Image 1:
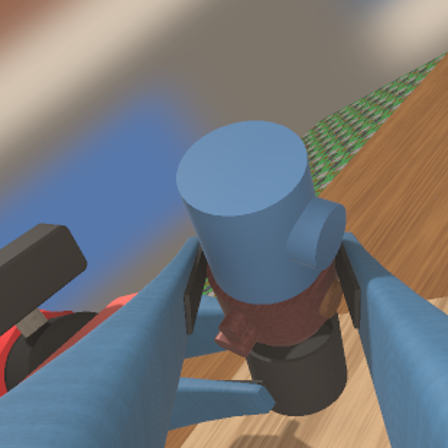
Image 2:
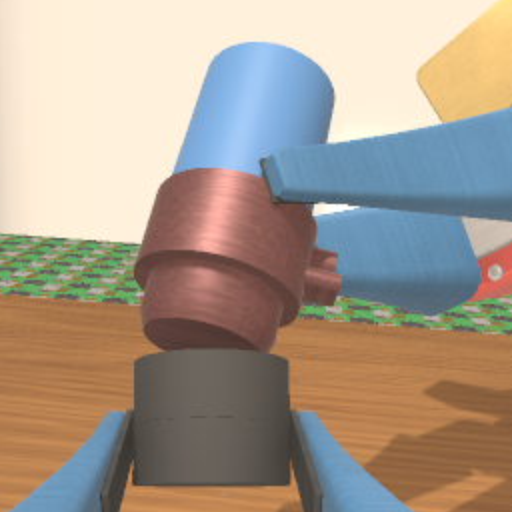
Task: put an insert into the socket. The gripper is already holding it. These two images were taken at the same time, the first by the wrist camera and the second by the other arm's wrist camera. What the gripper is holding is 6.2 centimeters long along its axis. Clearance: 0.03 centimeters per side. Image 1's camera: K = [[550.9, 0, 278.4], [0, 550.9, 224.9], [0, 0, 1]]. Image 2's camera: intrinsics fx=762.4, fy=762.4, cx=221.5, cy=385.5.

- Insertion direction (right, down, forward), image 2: [0.00, 0.99, -0.15]
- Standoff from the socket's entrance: 3.5 mm
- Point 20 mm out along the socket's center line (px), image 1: [276, 273]
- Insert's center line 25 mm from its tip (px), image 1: [271, 262]
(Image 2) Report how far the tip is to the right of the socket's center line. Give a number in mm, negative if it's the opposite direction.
-1.9
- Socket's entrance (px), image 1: [288, 324]
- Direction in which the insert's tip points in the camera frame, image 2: [-0.23, 0.92, -0.30]
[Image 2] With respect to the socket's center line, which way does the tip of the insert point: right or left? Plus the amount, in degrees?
14 deg left
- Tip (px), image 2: [202, 345]
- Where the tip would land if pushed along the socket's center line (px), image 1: [287, 318]
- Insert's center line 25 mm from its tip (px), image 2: [231, 236]
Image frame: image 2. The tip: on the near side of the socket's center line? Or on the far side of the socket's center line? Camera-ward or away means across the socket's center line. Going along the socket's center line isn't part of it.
Near side
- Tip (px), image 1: [285, 310]
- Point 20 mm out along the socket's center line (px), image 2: [211, 267]
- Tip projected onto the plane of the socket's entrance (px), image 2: [202, 362]
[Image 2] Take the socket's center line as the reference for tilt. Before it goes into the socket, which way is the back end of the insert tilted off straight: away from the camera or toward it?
The back end is tilted 9° away from the camera.
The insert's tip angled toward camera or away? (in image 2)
toward
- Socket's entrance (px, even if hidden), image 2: [211, 363]
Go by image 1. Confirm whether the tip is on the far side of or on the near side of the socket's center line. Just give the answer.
Far side
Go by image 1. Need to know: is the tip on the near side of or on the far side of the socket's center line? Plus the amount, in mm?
2.4 mm to the far side
